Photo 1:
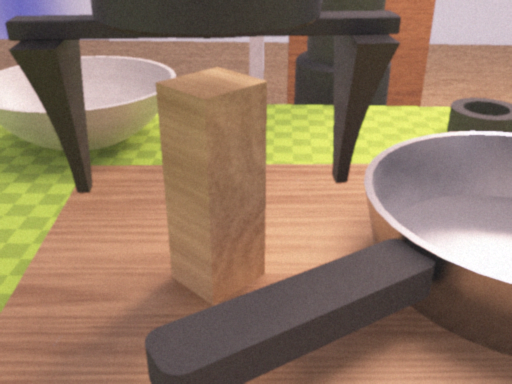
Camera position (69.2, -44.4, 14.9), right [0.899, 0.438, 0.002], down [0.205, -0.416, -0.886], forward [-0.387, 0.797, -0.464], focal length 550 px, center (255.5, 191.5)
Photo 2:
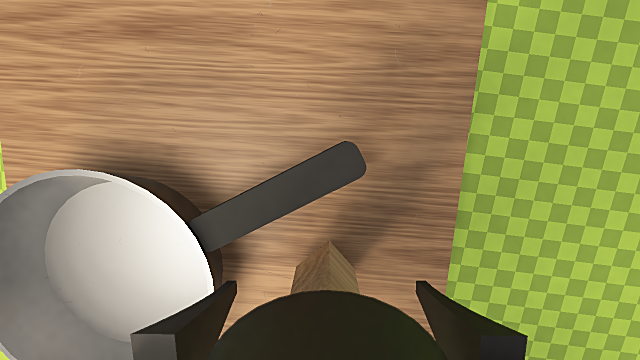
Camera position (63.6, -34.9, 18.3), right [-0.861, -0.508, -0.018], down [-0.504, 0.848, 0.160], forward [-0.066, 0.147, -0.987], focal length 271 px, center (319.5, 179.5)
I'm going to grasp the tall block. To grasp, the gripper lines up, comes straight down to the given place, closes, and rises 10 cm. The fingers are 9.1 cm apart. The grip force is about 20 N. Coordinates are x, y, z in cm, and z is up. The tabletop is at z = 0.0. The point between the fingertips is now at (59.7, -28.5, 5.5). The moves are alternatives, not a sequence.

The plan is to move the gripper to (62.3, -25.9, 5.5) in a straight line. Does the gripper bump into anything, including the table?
Yes.

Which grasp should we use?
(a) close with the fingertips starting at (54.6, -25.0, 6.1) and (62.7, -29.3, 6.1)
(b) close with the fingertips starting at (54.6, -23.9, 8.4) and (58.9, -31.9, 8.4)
(a)

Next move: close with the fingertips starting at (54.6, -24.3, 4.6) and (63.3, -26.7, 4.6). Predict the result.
It's held firmly, and lifts cleanly.
